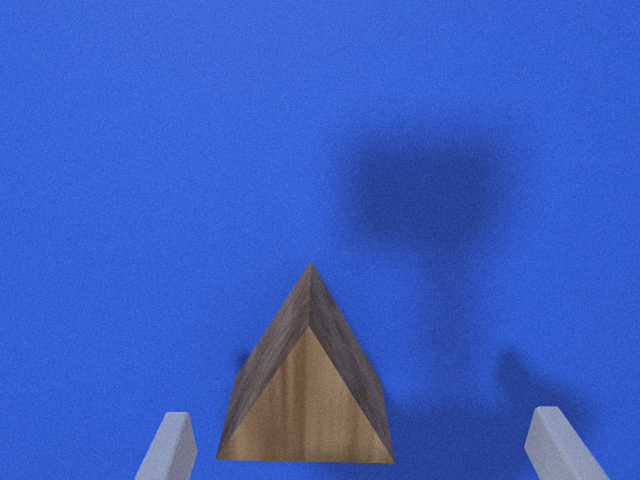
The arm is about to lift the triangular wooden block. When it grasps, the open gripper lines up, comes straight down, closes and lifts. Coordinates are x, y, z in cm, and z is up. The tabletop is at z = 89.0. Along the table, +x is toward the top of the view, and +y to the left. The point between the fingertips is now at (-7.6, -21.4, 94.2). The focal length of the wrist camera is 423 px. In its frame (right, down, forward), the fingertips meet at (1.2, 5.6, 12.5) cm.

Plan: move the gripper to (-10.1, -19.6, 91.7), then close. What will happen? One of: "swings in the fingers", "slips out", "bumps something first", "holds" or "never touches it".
holds

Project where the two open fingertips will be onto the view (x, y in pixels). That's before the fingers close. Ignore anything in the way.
(173, 421) and (437, 417)

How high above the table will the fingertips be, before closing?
2.7 cm

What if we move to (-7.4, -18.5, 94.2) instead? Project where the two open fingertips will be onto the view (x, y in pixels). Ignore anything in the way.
(93, 428) and (431, 423)

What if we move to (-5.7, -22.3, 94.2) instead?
(219, 385) and (579, 380)

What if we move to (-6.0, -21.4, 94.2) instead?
(185, 392) and (542, 387)

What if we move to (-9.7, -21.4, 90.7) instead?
(224, 392) and (477, 388)

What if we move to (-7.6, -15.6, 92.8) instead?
(30, 396) and (333, 391)

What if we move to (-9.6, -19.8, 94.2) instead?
(152, 477) and (466, 472)
